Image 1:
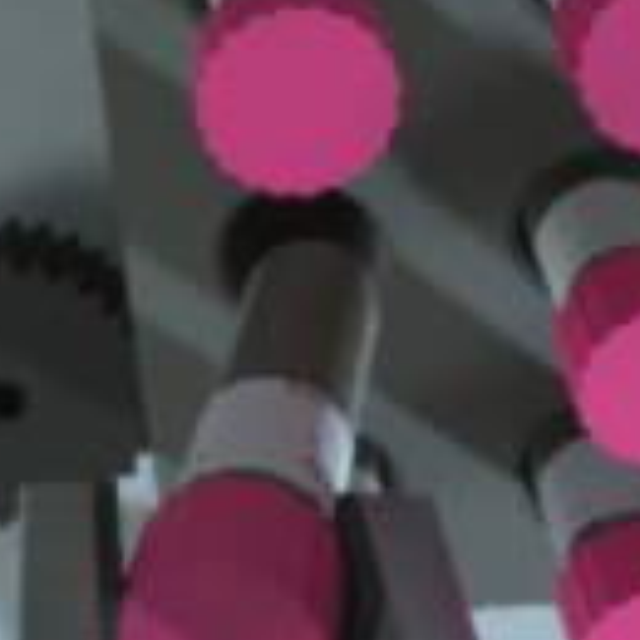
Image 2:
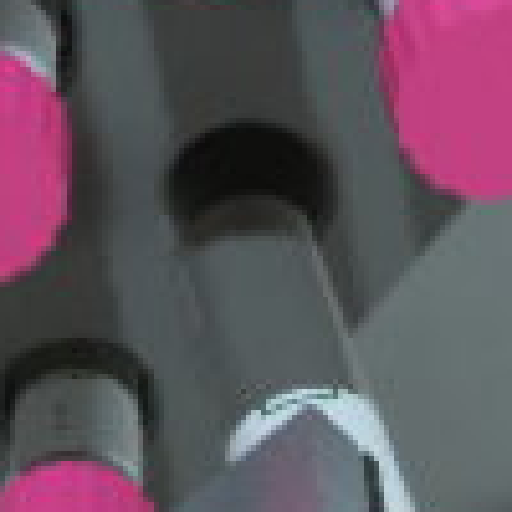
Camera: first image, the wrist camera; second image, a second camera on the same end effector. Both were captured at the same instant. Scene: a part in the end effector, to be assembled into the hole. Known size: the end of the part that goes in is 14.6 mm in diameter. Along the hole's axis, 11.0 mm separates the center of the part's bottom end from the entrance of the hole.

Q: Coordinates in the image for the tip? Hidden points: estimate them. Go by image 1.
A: (314, 296)
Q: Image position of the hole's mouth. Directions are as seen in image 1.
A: (301, 255)
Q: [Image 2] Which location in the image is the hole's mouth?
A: (245, 199)
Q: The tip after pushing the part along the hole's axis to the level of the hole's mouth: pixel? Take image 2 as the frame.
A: (237, 198)
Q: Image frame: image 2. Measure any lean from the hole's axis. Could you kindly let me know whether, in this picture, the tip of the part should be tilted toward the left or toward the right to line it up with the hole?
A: The tip should be tilted toward the right.
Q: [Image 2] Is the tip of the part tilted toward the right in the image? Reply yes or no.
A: no
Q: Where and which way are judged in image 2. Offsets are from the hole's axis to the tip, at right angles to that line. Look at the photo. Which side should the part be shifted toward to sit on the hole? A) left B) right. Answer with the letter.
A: B
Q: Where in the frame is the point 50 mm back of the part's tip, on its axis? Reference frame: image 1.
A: (243, 555)
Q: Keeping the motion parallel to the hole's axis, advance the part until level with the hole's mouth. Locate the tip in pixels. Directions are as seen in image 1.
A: (308, 251)
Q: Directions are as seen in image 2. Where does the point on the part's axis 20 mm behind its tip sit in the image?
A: (280, 368)
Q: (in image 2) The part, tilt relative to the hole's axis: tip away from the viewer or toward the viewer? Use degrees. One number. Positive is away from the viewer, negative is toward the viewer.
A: -9
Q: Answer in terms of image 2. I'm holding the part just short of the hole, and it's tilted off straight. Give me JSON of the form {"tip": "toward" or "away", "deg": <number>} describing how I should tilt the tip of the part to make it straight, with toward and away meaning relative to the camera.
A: {"tip": "away", "deg": 9}
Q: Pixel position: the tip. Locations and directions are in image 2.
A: (242, 247)
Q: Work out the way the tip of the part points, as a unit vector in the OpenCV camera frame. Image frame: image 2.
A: [-0.15, -0.64, 0.76]
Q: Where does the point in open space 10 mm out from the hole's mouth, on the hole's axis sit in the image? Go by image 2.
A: (250, 243)
